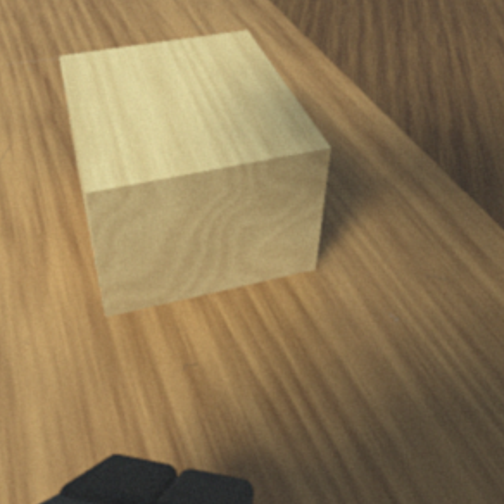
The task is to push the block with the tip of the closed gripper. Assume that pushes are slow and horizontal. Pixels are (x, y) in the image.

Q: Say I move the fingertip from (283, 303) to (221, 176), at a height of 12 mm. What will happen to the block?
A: It slides, and turns counterclockwise by about 15° (seen from above).
